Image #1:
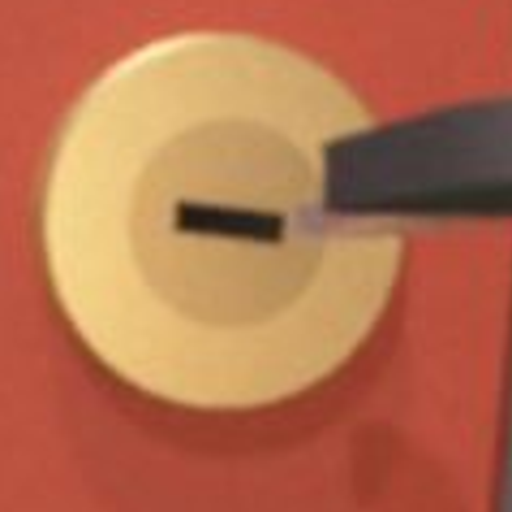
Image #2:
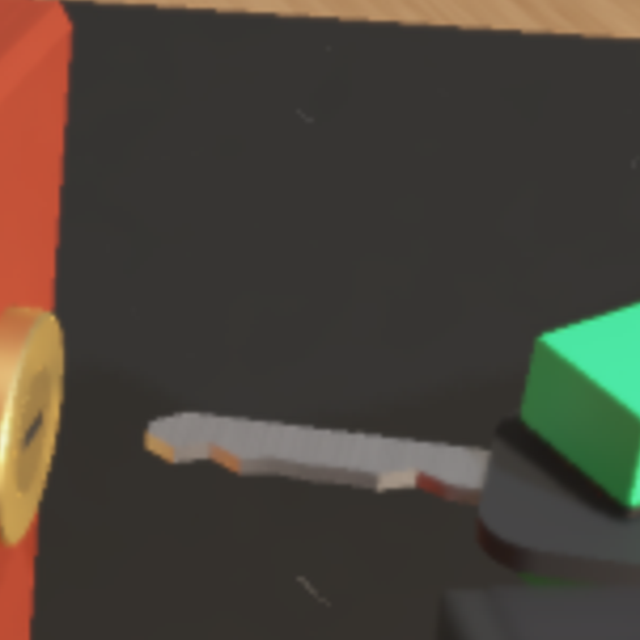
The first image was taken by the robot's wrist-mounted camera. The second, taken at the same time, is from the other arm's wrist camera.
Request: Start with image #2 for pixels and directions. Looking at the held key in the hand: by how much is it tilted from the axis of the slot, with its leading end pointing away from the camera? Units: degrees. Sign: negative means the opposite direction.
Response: +1
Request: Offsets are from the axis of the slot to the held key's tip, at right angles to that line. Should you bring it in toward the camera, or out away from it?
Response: In toward the camera
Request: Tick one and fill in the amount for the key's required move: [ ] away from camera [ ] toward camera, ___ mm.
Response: Toward camera, 2.6 mm
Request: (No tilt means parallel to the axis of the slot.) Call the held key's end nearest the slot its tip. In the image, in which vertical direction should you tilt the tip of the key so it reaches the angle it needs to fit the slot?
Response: Up
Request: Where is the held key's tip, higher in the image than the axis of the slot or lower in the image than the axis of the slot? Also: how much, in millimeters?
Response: Higher, 1.4 mm
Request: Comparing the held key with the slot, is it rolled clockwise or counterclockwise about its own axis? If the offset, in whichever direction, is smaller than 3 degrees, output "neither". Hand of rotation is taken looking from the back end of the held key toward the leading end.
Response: Counterclockwise
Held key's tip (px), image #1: [329, 223]
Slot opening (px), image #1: [230, 222]
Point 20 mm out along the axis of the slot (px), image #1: [330, 217]
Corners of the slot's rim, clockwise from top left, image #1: [175, 199], [286, 213], [283, 245], [172, 232]
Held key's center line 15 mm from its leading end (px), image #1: [421, 207]
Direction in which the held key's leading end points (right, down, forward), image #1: [-0.39, 0.08, 0.92]
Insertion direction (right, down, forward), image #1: [-0.39, 0.04, 0.92]
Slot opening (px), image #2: [33, 429]
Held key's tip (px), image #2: [149, 434]
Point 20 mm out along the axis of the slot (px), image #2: [235, 464]
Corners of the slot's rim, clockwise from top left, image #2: [43, 405], [41, 424], [22, 454], [24, 435]
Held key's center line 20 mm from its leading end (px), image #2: [356, 461]
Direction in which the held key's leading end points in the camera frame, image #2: [-0.94, -0.12, 0.32]
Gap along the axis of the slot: 10.9 mm
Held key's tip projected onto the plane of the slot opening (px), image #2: [40, 416]
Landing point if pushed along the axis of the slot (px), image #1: [275, 225]
